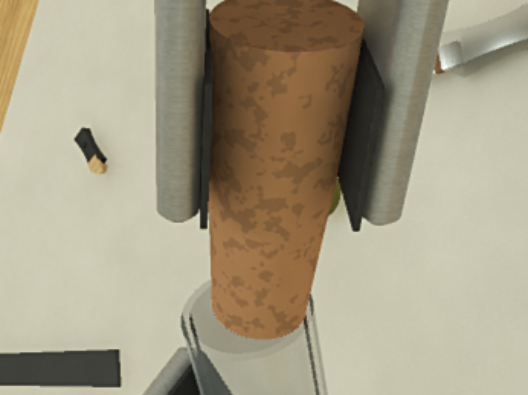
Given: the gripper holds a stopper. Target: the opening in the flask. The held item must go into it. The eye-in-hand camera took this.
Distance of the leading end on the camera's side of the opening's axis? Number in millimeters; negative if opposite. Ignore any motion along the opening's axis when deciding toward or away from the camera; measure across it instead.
1.9

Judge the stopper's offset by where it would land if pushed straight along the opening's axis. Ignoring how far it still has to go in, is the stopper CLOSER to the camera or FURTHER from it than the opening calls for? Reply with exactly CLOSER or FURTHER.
CLOSER

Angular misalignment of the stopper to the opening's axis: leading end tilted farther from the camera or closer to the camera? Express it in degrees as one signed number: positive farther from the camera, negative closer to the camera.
2.4

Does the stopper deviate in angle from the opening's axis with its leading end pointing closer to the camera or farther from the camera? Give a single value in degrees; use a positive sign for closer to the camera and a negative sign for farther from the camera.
-2.4

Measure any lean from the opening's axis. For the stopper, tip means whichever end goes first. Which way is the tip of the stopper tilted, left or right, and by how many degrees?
Left, 12.7 degrees
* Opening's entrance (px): (246, 310)
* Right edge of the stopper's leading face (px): (305, 303)
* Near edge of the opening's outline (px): (254, 351)
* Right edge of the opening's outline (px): (303, 298)
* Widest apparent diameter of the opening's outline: 116 px
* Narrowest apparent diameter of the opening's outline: 79 px
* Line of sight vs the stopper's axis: 46.9 degrees
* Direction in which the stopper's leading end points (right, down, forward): [-0.02, 0.81, 0.58]
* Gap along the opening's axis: 2.2 mm
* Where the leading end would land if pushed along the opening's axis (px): (261, 316)
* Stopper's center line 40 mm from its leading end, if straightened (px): (206, 58)
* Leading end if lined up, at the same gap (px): (243, 299)
